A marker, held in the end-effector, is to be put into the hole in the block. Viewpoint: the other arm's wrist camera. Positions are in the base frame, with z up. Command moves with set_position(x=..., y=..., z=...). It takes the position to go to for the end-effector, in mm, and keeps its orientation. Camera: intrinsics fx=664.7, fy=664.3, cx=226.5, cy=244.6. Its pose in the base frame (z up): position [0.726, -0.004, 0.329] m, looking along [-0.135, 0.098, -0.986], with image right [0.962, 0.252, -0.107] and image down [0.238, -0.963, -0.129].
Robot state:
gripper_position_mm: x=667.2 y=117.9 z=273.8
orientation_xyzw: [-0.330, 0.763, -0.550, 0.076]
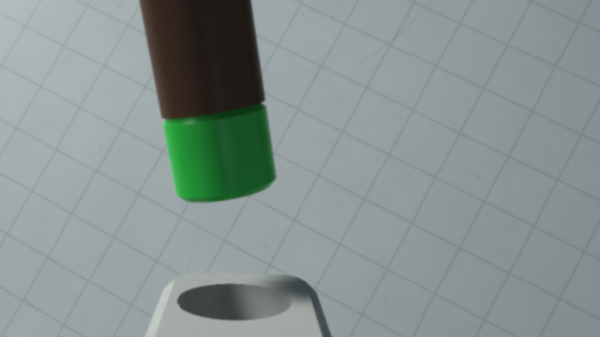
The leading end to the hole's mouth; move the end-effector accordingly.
set_position(x=672.9, y=100.6, z=273.3)
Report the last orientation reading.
[-0.330, 0.763, -0.550, 0.076]
